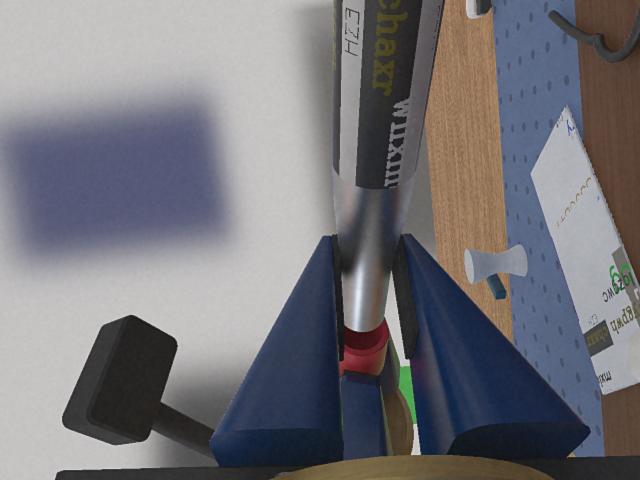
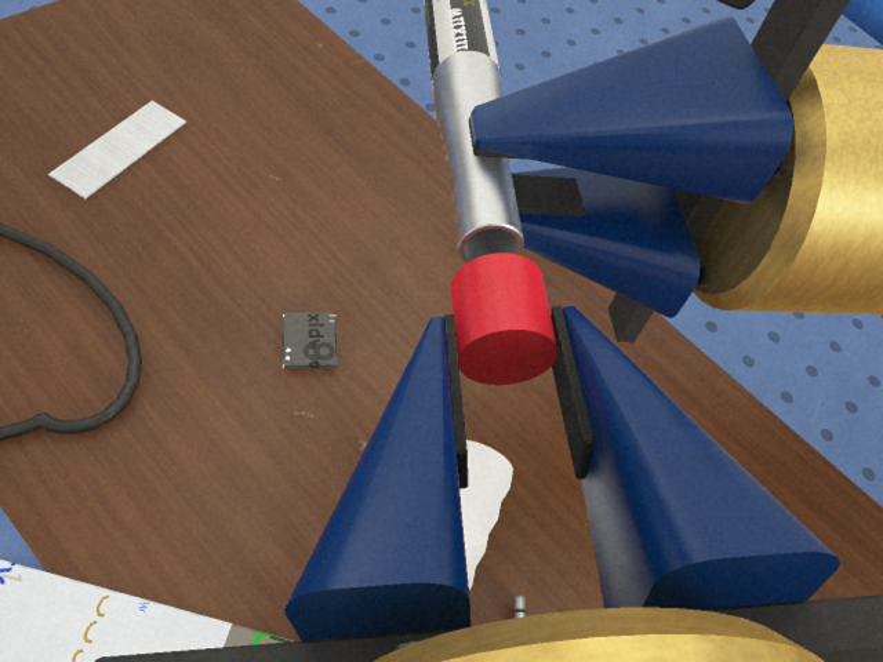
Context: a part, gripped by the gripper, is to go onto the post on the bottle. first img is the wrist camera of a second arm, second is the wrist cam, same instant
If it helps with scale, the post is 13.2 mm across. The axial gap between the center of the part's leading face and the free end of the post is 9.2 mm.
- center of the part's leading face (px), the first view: [360, 329]
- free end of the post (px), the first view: [361, 312]
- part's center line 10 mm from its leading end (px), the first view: [358, 346]
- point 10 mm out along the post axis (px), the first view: [359, 330]
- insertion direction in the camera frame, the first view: [-0.01, -0.67, -0.74]
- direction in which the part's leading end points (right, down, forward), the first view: [-0.01, -0.67, -0.74]
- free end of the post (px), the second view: [491, 247]
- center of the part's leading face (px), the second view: [496, 283]
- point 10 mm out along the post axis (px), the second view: [496, 286]
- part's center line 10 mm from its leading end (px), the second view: [502, 325]
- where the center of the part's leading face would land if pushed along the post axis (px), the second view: [491, 247]
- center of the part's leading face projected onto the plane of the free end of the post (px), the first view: [361, 312]

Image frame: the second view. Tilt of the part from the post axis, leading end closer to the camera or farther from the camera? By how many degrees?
0 degrees
